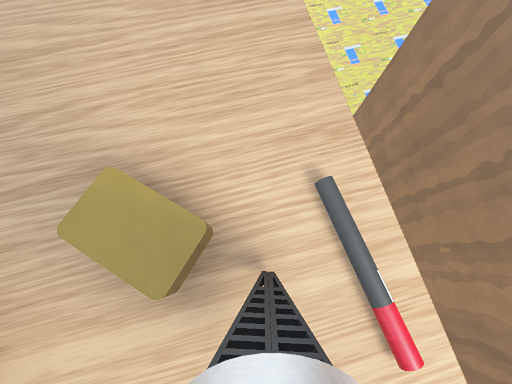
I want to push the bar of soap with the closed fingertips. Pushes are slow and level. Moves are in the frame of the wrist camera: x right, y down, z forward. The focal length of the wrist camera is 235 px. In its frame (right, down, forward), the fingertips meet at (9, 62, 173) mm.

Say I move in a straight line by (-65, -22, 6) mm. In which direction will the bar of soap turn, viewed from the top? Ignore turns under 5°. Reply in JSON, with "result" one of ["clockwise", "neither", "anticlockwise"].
{"result": "neither"}

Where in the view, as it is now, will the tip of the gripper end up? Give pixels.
(182, 244)

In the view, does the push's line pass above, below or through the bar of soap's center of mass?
Through it
